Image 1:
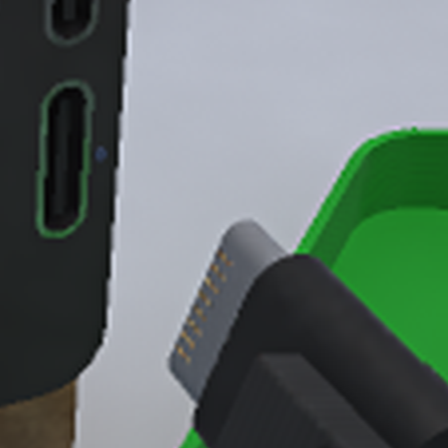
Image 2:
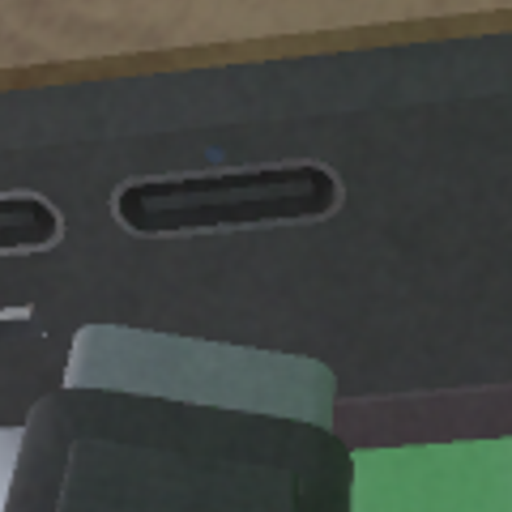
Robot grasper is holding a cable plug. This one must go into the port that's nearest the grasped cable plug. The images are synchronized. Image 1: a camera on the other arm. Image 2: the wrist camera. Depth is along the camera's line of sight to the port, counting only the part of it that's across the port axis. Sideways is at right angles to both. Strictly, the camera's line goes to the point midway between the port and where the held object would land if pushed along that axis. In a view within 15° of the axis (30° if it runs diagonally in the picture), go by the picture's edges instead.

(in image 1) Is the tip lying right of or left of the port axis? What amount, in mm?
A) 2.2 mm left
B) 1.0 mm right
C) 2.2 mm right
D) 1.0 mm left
C

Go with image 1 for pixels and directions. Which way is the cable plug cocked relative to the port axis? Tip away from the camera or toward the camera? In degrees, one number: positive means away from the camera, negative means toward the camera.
+1

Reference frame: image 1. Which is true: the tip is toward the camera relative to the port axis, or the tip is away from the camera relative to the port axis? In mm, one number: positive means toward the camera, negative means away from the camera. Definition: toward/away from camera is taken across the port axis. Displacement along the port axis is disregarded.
-5.0

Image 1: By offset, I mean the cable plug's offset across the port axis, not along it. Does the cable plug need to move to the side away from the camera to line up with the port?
No

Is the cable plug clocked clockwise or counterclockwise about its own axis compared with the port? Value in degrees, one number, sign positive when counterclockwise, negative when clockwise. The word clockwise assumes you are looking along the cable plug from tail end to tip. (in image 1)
-19

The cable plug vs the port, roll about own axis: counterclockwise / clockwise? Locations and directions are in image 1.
Clockwise

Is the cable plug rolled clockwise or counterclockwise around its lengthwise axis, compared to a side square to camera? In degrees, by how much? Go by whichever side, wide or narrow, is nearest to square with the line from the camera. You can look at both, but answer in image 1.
34° counterclockwise
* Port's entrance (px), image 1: (64, 161)
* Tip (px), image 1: (212, 298)
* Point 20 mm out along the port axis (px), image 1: (128, 231)
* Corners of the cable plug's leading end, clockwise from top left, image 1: (229, 217), (266, 221), (196, 374), (161, 372)
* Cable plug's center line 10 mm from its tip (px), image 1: (251, 341)
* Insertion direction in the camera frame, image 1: [-0.38, -0.48, 0.79]
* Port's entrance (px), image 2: (227, 200)
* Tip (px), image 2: (205, 363)
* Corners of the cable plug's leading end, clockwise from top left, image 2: (76, 317), (337, 360), (328, 406), (74, 365)
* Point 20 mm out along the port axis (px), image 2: (208, 308)
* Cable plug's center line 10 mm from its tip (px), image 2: (194, 435)
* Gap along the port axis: 35.1 mm
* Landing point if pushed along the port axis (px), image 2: (239, 160)
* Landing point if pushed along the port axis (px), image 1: (92, 169)
